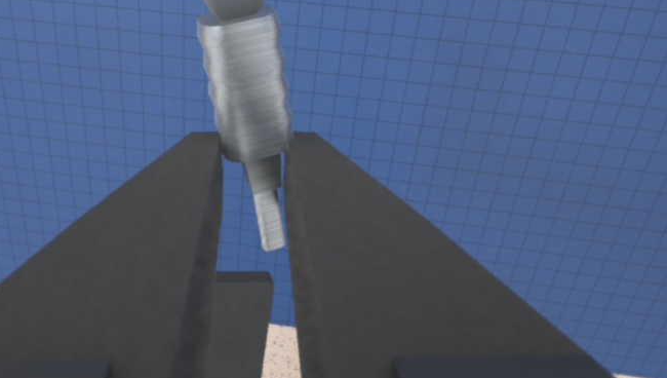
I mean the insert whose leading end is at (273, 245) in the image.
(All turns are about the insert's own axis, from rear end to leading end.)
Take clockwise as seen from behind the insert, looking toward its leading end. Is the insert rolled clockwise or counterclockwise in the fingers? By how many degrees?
counterclockwise, 17°
